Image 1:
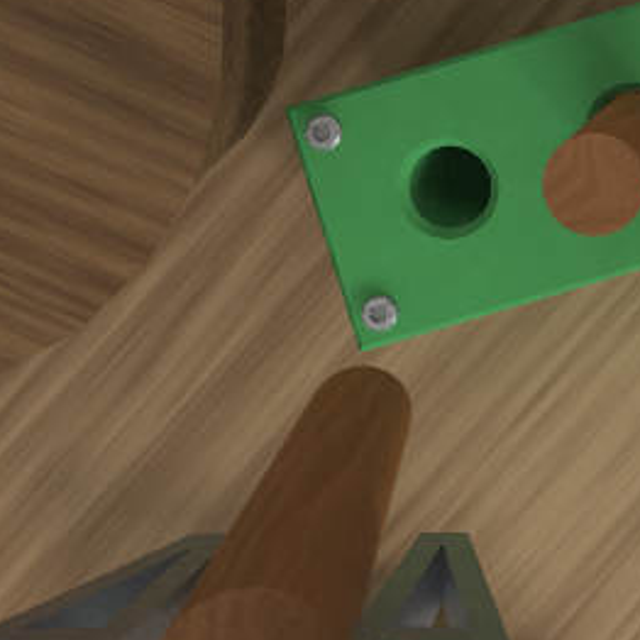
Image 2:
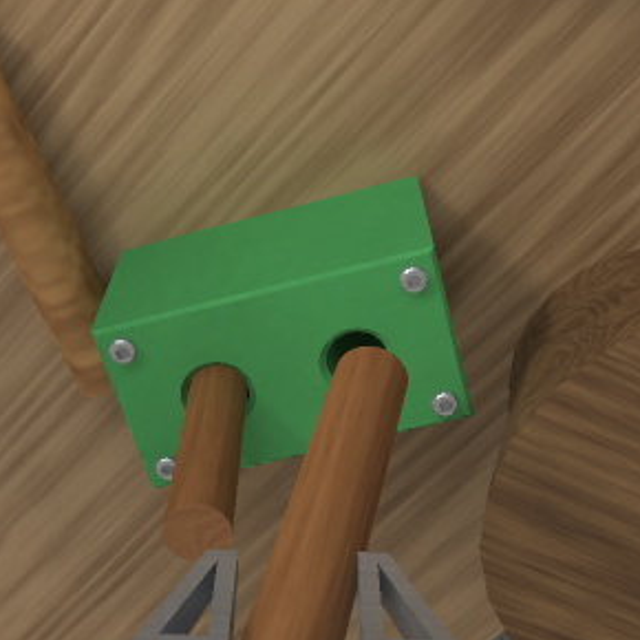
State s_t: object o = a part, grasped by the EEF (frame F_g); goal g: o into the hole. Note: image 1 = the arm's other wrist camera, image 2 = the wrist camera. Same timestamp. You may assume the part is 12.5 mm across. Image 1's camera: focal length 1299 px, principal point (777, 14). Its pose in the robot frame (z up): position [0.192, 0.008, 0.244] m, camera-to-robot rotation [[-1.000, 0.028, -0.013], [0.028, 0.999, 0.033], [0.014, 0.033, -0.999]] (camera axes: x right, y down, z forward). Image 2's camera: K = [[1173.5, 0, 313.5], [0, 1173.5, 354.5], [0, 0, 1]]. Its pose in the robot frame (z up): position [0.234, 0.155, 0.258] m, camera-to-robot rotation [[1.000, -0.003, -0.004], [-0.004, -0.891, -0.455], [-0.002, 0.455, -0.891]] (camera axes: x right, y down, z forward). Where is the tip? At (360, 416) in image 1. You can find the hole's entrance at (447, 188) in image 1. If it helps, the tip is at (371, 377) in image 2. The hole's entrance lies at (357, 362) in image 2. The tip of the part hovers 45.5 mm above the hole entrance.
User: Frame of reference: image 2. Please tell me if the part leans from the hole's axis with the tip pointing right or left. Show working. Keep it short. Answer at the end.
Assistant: Tip at (371, 377)
50 mm back along its center line: (310, 582)
If it were straight, that would be at (387, 558)
The difference has a component of 79.1 px left
At about 7.59 px/mm, that's 79.1 / 7.59 = 10.4 mm
Its tail end leans asin(10.4 / 50) = 12° that way, so its tip points right
Answer: Right

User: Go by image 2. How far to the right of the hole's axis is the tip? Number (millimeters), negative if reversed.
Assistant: 2.4

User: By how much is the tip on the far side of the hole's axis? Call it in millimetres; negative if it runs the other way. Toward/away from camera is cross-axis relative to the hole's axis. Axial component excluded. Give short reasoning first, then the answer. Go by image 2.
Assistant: Image 2: tip at (371, 377), hole at (357, 362)
Image 1: tip at (360, 416), hole at (447, 188)
Let g be the gap along the axis, d the offset away from image 2's camera, and s the offset to the right in image 2
s ≈ 2.4 mm
In image 2 it looks 2.7 mm out along the axis: 0.46 g + 0.89 d - 0.01 s = 2.7
In image 1 it looks 24.3 mm out along the axis: 0.28 g - 0.46 d + 0.84 s = 24.3
Solving: g = 45.8 mm, d = -20.6 mm
Answer: -20.6

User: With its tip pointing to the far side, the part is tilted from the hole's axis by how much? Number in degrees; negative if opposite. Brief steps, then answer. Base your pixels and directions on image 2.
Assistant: Tip at (371, 377)
50 mm back along its center line: (310, 582)
If it were straight, that would be at (387, 558)
The difference has a component of 23.8 px to the far side
At about 6.13 px/mm, that's 23.8 / 6.13 = 3.9 mm
Its tail end leans asin(3.9 / 50) = 4° that way, so its tip points to the near side
Answer: -4
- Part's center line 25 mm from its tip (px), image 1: (336, 472)
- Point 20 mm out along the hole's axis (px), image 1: (414, 211)
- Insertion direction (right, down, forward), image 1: [-0.01, -0.03, 1.00]
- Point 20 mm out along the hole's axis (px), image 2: (360, 409)
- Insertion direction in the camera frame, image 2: [0.00, -0.45, 0.89]
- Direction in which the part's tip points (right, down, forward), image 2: [0.20, -0.53, 0.82]
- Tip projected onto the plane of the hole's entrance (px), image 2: (362, 271)
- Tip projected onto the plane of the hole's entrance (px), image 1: (448, 318)
